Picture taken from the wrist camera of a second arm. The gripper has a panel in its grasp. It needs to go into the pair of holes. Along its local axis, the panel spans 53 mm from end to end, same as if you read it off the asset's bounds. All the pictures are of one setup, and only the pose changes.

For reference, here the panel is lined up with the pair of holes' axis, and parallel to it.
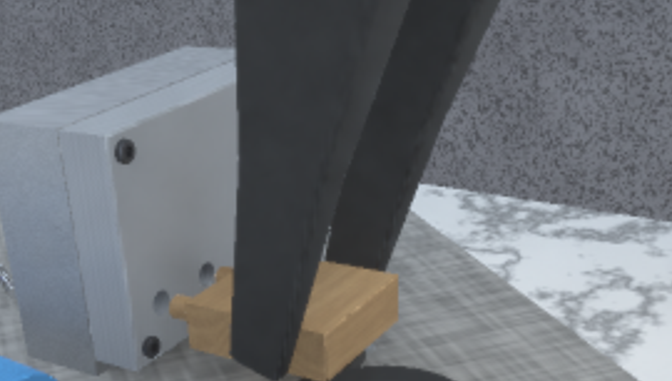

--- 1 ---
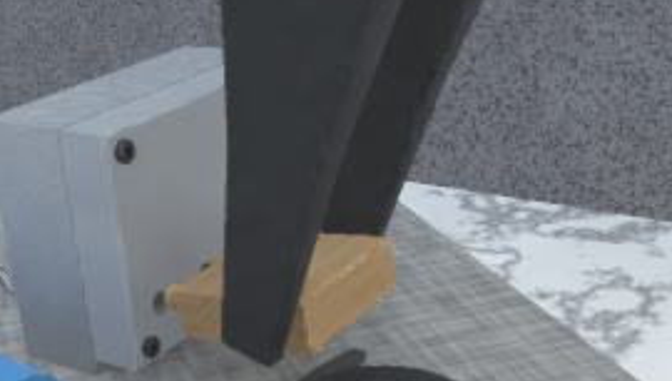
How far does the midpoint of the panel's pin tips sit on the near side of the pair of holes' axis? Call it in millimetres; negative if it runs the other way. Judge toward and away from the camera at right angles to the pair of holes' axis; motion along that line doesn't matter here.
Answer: 4
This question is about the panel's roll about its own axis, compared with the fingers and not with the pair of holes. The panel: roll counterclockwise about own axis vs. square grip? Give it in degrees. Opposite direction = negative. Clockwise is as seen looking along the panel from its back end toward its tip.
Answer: -1
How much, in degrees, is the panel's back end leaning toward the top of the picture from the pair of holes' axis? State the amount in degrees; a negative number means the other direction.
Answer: 4
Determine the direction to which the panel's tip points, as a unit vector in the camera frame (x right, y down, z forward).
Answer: [-0.73, -0.13, 0.68]

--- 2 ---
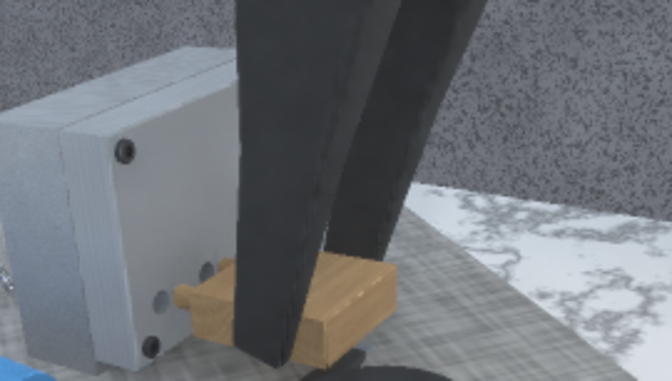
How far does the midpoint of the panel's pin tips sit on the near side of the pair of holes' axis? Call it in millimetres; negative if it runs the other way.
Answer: -6
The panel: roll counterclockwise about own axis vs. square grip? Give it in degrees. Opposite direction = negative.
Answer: 0
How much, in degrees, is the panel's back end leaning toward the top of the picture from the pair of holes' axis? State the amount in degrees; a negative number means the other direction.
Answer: 0
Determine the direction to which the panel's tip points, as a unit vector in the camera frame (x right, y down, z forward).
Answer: [-0.80, -0.21, 0.56]

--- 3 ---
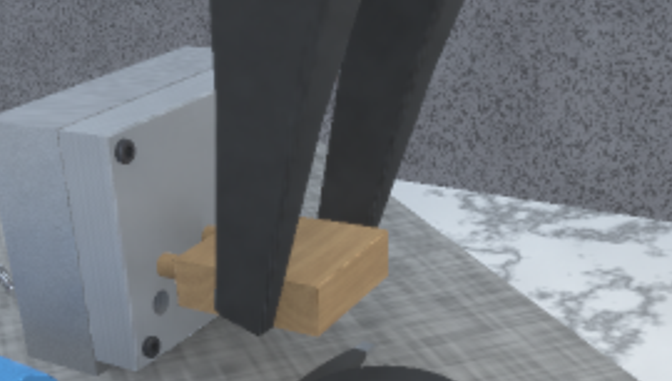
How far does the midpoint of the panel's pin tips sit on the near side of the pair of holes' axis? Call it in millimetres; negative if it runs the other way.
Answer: 5
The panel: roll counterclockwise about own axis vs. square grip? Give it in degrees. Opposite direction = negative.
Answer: 0
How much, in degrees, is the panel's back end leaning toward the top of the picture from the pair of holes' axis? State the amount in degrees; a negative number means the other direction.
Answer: 0
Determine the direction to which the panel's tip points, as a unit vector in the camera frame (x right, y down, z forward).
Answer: [-0.82, -0.21, 0.53]

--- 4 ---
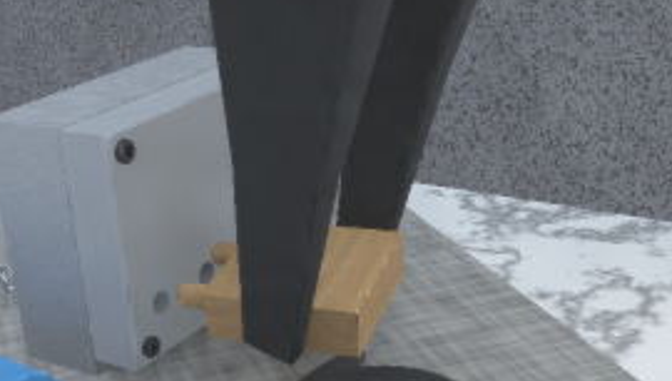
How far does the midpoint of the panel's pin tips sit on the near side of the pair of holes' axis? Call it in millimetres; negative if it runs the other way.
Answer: 3
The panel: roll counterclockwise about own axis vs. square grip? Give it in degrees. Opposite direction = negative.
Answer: 0
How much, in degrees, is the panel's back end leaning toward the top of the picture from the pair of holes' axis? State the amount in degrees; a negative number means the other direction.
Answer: 5
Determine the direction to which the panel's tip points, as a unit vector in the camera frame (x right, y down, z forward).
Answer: [-0.89, -0.13, 0.43]

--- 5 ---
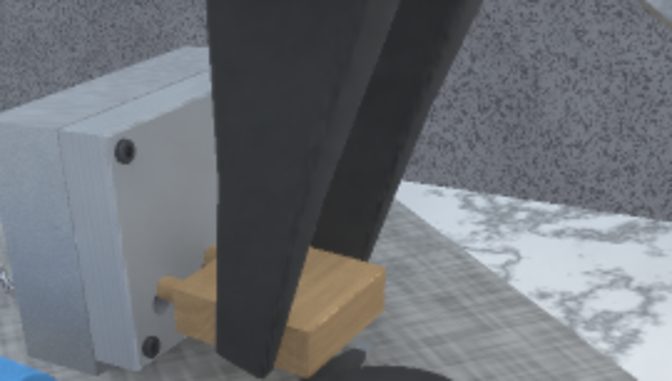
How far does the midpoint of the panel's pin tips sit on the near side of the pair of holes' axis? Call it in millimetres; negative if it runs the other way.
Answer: 2
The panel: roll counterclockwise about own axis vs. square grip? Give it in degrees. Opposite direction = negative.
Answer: -4
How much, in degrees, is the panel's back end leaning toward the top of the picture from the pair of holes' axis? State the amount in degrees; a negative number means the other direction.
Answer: -5
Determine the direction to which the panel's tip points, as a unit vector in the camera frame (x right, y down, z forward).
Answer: [-0.80, -0.29, 0.53]

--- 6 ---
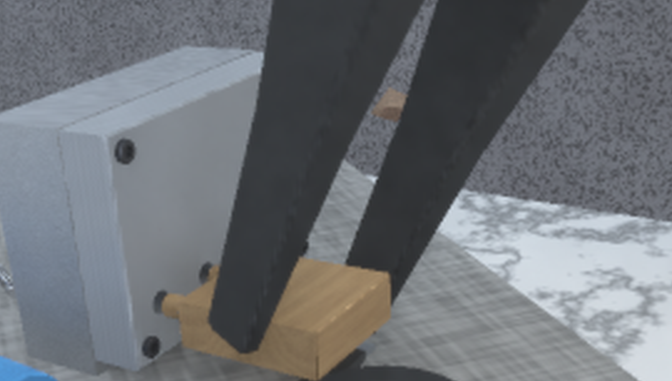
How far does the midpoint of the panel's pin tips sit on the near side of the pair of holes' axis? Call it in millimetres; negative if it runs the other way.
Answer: 0
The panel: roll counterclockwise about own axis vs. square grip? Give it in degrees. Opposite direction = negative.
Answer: 17
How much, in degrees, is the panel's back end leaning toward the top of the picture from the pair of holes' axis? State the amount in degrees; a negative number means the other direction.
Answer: 0
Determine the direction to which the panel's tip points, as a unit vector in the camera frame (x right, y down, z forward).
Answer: [-0.80, -0.21, 0.56]

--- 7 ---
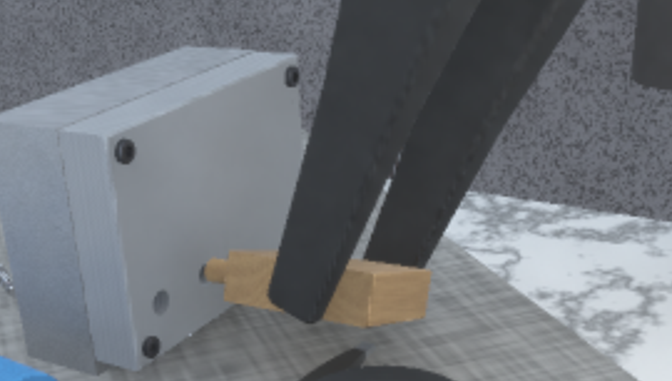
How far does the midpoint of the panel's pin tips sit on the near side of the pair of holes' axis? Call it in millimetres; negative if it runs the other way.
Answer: -9
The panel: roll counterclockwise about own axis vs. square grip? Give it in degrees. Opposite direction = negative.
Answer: -1
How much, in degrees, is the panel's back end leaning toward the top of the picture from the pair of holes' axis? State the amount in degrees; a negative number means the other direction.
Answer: 1
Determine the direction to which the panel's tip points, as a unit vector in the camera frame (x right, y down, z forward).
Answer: [-0.83, -0.19, 0.53]
